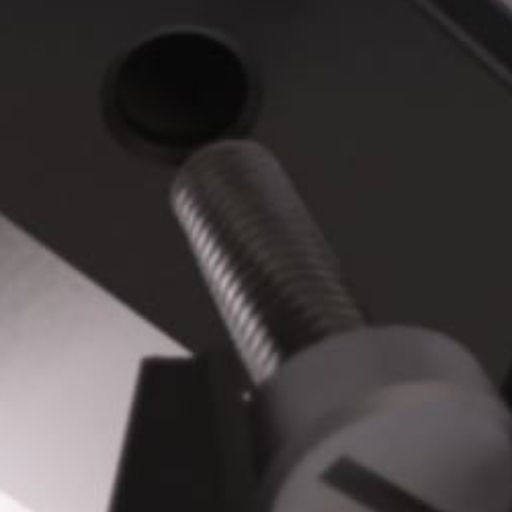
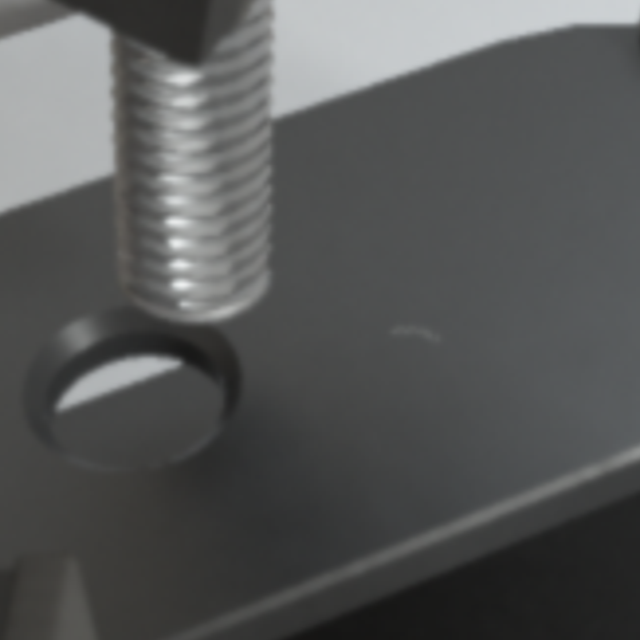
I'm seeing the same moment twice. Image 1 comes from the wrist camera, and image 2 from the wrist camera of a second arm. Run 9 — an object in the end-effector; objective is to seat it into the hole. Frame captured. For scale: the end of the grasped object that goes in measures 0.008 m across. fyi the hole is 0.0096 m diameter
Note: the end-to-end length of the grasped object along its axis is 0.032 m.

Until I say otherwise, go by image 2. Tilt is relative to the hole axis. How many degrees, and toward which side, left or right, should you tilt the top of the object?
7 degrees, left

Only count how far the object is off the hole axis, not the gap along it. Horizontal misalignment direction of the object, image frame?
right

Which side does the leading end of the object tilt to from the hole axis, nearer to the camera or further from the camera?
Nearer

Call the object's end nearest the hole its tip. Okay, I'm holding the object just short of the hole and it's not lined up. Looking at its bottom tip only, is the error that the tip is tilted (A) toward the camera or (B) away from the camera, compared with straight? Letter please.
A

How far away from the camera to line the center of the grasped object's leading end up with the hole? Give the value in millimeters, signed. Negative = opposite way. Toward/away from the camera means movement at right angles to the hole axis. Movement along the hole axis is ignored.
-1

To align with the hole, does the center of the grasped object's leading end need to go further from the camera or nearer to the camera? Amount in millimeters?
1 mm nearer
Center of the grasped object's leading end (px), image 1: (224, 186)
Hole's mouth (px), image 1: (181, 98)
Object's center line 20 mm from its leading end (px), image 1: (321, 366)
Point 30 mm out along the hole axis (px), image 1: (206, 360)
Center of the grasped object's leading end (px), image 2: (193, 279)
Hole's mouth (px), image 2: (132, 386)
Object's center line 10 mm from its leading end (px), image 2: (192, 117)
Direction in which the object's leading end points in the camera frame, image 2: [-0.10, 0.78, 0.62]
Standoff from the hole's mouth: 7 mm
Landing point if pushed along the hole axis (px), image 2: (207, 365)
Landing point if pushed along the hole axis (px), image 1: (218, 135)

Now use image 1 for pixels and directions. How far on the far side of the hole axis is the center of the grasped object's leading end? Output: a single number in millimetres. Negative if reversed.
+3

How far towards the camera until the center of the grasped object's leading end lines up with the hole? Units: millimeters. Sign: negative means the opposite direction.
+3
